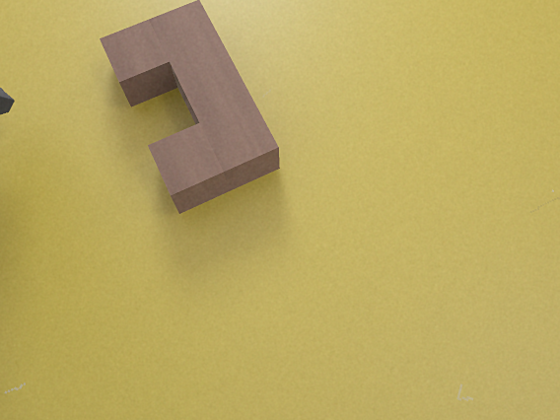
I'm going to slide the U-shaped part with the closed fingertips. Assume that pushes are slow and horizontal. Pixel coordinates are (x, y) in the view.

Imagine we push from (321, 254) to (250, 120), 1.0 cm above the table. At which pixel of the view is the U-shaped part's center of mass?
(195, 100)

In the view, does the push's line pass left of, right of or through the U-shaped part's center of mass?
Right of it

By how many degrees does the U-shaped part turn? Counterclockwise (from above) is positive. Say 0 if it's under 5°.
11
